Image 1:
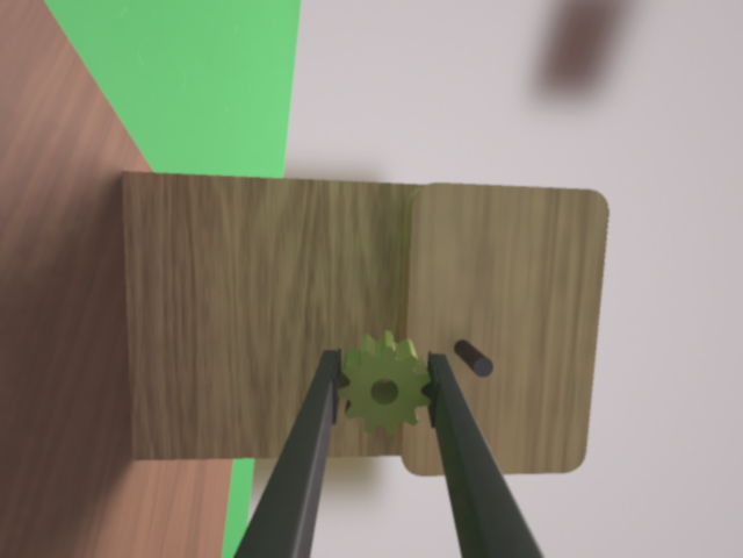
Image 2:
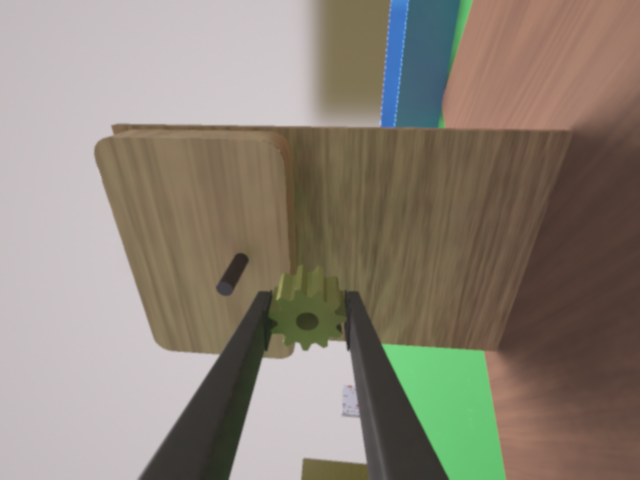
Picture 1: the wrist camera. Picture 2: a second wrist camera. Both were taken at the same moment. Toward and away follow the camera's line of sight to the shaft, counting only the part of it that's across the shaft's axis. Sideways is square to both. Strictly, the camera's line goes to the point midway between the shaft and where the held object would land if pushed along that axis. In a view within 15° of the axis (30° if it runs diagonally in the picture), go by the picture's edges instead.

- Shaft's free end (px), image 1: (483, 367)
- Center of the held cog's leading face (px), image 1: (383, 370)
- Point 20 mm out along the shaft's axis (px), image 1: (509, 391)
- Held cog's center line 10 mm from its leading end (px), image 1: (384, 383)
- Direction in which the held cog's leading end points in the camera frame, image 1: [0.01, -0.15, 0.99]
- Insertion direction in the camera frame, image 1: [-0.08, -0.11, 0.99]
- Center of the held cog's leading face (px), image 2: (308, 294)
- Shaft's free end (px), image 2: (224, 289)
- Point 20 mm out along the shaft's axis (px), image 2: (204, 323)
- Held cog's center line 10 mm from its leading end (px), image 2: (307, 311)
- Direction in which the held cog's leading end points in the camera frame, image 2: [0.00, -0.44, 0.90]
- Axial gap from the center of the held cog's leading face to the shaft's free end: 1.5 mm
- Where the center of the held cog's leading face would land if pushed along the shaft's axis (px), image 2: (309, 292)
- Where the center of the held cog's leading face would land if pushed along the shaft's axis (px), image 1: (382, 369)

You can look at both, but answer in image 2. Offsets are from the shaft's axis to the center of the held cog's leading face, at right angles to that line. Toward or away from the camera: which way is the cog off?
Toward the camera

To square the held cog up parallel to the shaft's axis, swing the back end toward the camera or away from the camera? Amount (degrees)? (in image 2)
4° away

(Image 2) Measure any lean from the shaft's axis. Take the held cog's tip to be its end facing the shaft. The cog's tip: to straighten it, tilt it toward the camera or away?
Toward, by 4°.
